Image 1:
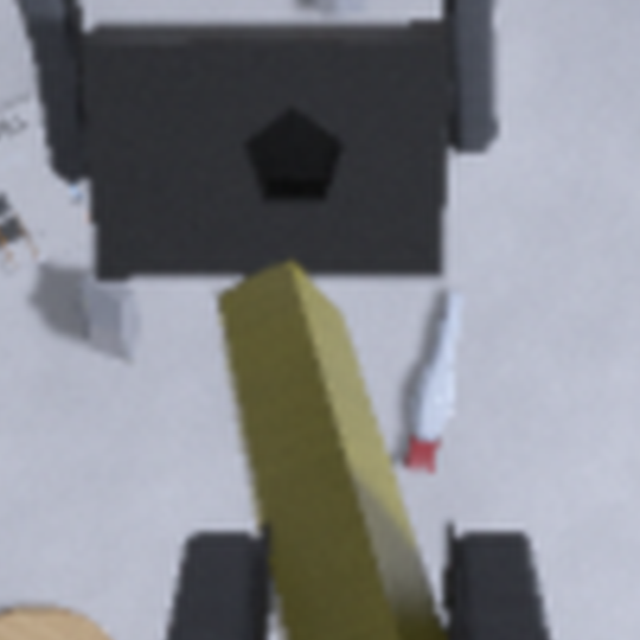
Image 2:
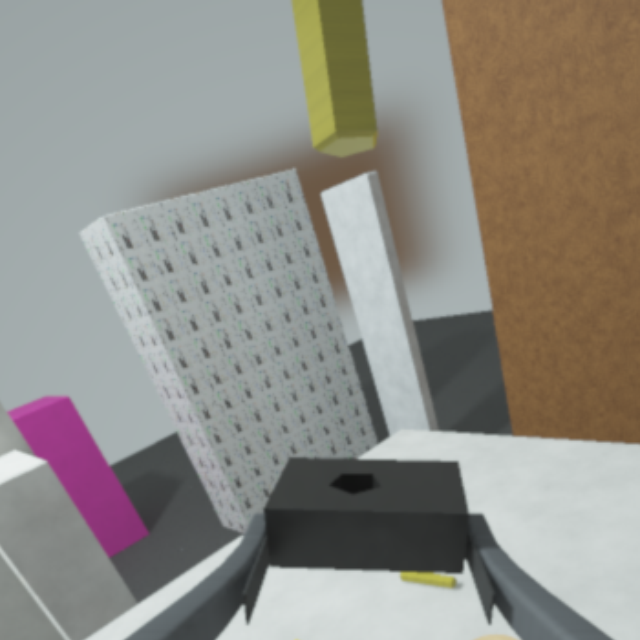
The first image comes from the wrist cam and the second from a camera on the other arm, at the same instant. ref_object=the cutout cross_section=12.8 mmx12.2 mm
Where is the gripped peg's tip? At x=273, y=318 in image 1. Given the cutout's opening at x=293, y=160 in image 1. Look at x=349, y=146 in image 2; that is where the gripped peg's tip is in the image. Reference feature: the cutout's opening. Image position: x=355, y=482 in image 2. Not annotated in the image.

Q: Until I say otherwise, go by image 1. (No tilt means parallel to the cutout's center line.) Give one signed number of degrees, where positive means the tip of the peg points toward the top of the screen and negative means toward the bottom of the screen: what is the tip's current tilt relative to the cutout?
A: 9.2

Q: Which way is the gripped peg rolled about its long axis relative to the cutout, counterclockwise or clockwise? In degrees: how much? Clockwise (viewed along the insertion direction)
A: 13.7° clockwise

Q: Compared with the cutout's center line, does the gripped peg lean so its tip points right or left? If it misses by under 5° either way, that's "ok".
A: left

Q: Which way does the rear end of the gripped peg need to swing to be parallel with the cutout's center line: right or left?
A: left
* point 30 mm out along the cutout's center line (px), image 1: x=286, y=219
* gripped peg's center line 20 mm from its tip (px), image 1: x=300, y=422
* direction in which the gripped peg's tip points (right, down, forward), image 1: [-0.14, -0.56, 0.81]
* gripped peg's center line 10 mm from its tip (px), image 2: x=340, y=79
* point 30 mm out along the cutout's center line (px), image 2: x=353, y=355
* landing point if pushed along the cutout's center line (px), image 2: x=355, y=482
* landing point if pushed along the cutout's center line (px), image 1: x=293, y=160

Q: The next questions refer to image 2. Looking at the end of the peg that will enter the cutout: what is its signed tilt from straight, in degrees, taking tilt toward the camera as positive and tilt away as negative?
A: 10.1°

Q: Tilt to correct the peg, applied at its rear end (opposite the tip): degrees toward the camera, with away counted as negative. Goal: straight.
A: 10.1°
